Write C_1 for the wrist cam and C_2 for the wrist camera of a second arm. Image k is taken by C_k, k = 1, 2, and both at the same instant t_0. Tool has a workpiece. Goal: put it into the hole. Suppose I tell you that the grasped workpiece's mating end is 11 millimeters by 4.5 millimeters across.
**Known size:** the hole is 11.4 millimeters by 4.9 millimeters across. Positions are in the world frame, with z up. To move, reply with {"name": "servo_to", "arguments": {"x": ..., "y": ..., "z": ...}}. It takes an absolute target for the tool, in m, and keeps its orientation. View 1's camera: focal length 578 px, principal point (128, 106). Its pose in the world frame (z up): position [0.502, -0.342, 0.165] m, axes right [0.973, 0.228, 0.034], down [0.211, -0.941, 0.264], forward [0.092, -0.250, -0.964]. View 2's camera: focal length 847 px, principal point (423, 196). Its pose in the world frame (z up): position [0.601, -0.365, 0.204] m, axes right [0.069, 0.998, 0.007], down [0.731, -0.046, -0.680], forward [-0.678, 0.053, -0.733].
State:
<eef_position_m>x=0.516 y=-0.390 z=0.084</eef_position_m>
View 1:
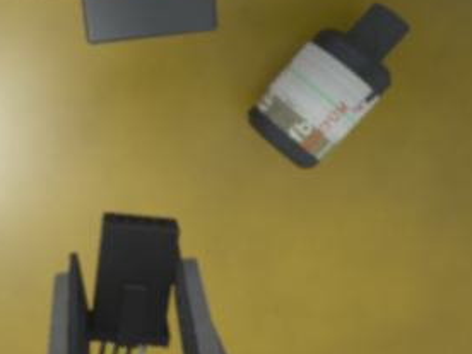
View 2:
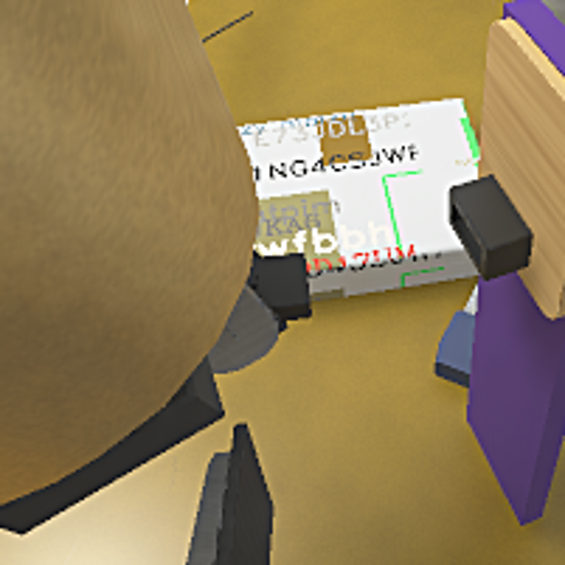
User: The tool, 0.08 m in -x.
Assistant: {"name": "servo_to", "arguments": {"x": 0.436, "y": -0.390, "z": 0.084}}
